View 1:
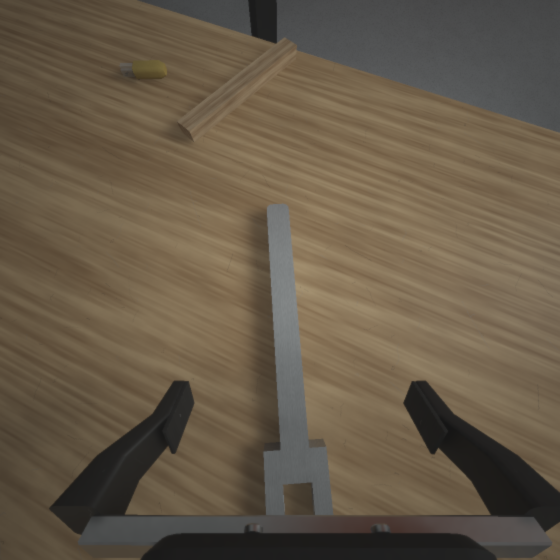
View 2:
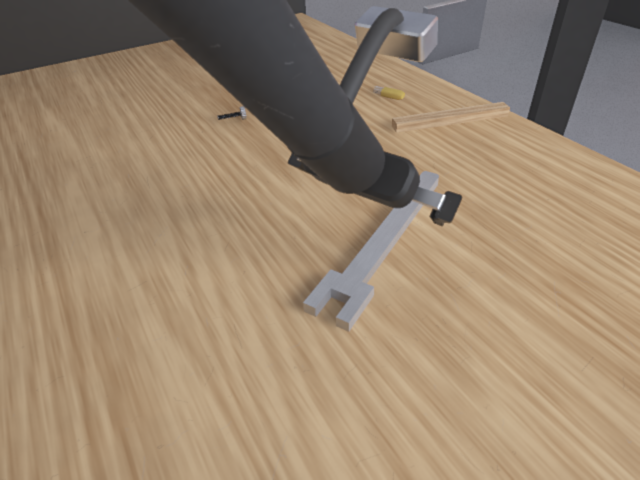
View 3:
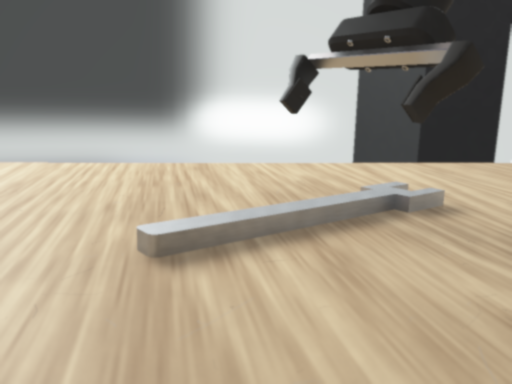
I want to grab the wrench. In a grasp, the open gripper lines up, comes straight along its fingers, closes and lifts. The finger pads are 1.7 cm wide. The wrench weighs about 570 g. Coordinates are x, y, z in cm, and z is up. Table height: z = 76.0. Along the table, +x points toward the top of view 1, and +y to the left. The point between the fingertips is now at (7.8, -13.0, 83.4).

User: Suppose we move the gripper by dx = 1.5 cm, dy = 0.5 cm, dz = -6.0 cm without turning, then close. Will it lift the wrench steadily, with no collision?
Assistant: Yes

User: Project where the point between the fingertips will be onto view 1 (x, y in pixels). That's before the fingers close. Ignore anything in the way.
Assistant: (285, 351)
